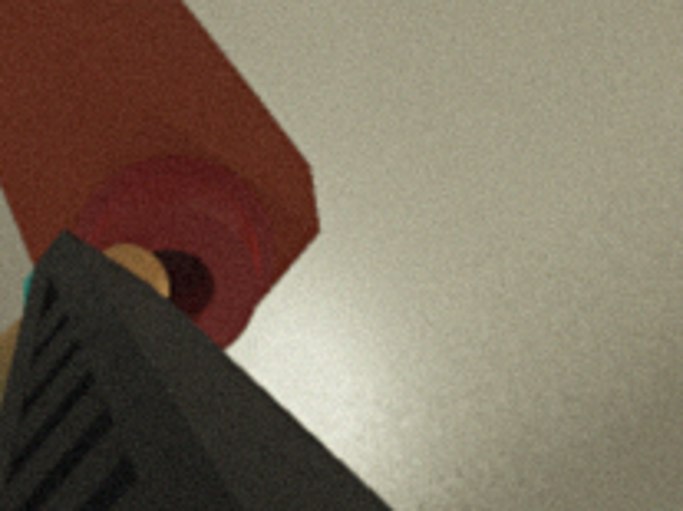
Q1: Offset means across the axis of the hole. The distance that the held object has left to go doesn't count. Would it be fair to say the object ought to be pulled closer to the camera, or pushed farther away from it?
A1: pushed
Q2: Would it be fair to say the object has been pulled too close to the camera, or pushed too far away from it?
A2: pulled
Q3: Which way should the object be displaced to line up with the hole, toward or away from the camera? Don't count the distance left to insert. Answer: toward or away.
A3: away
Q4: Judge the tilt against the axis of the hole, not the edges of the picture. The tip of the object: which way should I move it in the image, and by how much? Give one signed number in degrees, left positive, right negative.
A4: 18.1°
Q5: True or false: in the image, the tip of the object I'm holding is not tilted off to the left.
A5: True
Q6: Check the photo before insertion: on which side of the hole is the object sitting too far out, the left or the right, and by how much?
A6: The left, 4 mm
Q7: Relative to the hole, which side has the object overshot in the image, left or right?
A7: Left
